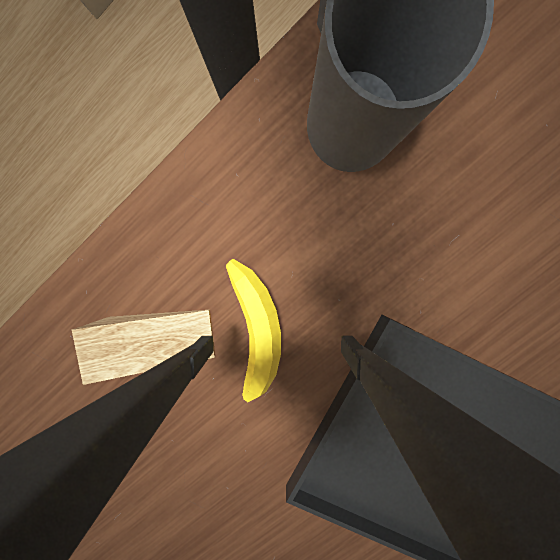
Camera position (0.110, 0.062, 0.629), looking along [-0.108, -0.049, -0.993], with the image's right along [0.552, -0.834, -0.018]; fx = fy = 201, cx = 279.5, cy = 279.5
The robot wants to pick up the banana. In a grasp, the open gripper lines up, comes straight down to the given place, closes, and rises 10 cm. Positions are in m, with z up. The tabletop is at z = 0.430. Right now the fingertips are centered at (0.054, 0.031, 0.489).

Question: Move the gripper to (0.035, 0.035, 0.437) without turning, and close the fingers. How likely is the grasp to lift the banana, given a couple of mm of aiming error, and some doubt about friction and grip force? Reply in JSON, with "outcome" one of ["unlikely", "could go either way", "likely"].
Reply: {"outcome": "likely"}

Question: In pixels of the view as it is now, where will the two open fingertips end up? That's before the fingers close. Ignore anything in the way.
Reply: (218, 334) and (311, 334)

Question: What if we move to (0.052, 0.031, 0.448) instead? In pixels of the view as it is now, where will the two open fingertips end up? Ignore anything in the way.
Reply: (227, 327) and (326, 327)
